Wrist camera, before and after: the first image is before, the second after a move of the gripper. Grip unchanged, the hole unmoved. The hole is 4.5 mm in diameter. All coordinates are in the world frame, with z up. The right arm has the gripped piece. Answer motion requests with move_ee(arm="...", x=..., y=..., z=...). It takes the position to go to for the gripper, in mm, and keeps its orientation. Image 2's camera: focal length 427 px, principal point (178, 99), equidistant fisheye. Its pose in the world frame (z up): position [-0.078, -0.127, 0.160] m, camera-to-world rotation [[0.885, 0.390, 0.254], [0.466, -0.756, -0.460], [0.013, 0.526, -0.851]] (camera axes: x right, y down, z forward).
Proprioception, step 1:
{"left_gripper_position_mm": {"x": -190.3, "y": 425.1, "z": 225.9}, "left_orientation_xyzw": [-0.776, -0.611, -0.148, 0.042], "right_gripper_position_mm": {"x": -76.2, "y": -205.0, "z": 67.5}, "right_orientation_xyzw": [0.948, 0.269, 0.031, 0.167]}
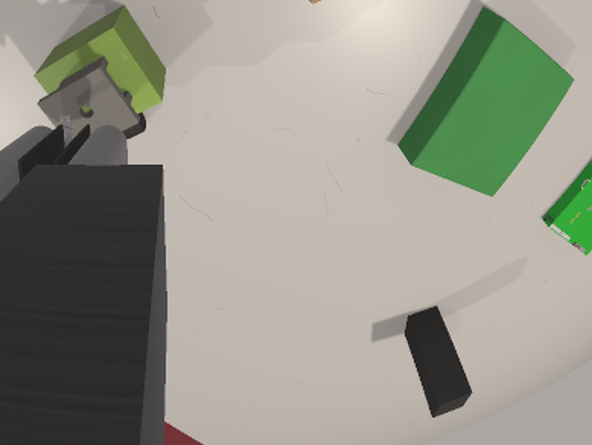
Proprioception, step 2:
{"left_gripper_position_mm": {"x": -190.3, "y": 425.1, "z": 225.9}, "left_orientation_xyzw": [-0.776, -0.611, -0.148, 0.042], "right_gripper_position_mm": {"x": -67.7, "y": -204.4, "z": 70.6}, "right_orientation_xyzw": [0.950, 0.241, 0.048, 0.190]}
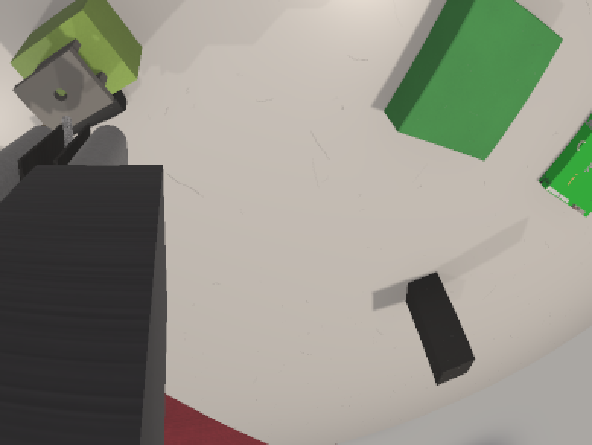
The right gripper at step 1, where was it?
{"x": -76.2, "y": -205.0, "z": 67.5}
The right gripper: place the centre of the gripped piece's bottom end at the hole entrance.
move_ee(arm="right", x=-72.3, y=-202.2, z=62.6)
